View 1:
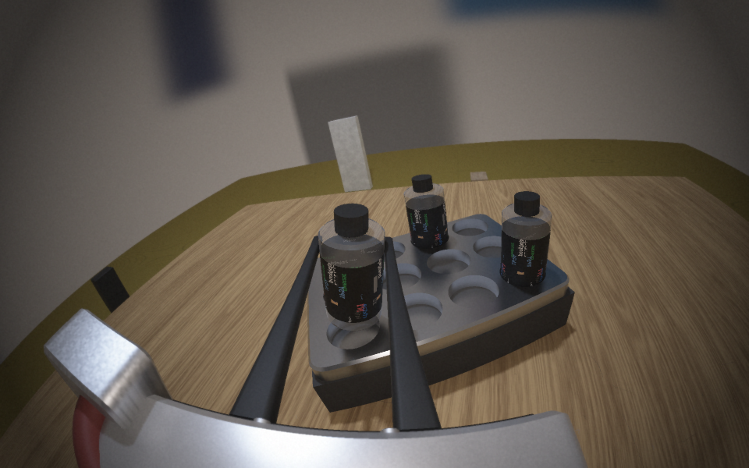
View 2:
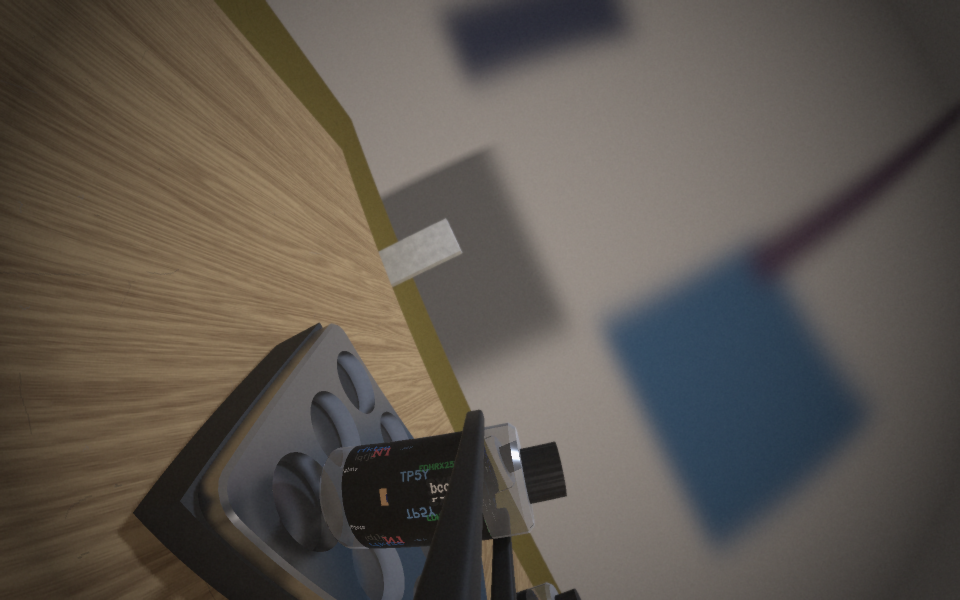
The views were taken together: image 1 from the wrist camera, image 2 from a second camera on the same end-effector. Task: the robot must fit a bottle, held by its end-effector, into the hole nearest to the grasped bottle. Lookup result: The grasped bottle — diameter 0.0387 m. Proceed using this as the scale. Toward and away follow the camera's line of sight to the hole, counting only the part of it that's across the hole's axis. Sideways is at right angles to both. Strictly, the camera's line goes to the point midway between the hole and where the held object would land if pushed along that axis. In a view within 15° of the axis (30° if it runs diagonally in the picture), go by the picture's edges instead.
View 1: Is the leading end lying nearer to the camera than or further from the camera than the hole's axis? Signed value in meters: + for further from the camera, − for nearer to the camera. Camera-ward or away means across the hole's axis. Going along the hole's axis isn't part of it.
0.0015
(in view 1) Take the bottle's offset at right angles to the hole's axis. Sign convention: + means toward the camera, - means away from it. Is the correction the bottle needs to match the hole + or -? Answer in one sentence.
The correction is +.
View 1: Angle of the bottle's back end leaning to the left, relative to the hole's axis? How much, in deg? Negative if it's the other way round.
-11
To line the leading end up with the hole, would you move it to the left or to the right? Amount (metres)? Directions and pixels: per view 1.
Left, 0.0045 m
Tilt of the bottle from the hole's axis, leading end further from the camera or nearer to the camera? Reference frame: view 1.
Further
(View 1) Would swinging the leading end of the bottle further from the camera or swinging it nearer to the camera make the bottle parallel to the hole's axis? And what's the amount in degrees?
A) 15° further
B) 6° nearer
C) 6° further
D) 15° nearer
B
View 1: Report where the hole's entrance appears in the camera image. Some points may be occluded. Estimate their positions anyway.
(352, 328)
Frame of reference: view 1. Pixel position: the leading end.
(354, 312)
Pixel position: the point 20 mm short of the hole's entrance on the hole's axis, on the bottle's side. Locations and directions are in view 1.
(345, 308)
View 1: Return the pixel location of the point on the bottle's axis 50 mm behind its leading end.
(352, 253)
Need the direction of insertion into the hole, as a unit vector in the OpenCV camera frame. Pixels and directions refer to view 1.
[0.20, 0.88, 0.44]
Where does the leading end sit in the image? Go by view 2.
(344, 498)
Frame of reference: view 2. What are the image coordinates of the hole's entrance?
(310, 501)
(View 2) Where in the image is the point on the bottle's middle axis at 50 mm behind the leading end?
(477, 485)
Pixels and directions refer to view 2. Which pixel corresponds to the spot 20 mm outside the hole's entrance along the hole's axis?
(351, 489)
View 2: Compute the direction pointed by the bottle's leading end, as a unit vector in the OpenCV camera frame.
[-0.97, 0.22, 0.06]
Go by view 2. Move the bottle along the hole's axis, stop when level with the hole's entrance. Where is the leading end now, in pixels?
(318, 505)
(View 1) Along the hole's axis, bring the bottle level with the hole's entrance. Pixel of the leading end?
(358, 325)
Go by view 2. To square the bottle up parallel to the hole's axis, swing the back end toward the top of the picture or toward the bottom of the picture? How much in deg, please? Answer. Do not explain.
Up, 12°
